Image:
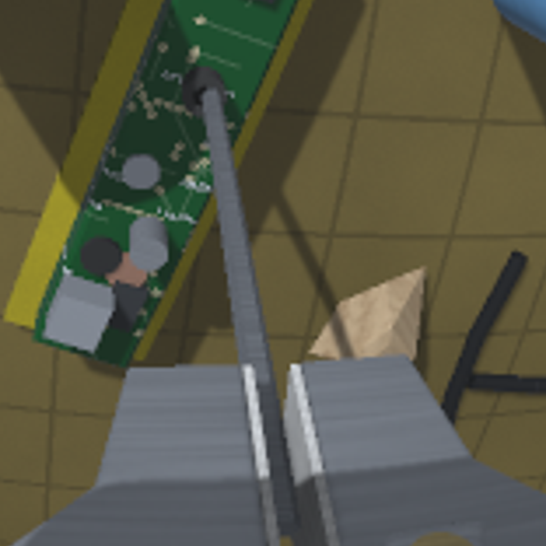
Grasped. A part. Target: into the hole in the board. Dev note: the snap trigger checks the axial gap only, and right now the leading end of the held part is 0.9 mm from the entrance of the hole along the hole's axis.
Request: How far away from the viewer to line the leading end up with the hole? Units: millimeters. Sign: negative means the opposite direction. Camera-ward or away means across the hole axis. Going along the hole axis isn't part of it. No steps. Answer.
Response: +0.2
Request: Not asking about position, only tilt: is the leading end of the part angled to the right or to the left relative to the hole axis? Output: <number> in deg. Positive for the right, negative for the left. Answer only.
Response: +1
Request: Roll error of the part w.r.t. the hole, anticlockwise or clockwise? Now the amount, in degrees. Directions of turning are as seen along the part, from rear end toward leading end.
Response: Can't tell exactly from this view: somewhere between 12 degrees anticlockwise and 58 degrees anticlockwise. I'd look again from closer, or from another side.
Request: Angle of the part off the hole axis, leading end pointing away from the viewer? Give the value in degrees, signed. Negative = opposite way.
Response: -2
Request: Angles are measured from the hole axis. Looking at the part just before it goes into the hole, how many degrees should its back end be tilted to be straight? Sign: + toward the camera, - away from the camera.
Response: +2°
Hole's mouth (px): (204, 97)
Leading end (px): (211, 97)
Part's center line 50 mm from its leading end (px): (244, 291)
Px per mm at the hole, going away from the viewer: 5.8
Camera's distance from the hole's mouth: 13.3 cm
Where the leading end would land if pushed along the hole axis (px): (210, 94)
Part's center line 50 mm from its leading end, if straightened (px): (252, 274)
